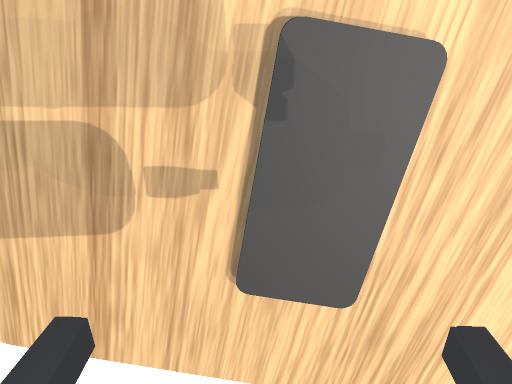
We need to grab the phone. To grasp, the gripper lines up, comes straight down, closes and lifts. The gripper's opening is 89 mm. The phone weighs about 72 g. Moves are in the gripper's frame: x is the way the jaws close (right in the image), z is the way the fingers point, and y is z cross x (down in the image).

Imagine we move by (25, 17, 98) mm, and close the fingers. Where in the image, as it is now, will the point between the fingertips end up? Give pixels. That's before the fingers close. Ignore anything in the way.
(315, 209)

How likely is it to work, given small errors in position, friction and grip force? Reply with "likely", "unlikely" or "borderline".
likely

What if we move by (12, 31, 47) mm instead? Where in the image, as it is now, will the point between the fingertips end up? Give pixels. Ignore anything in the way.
(295, 300)
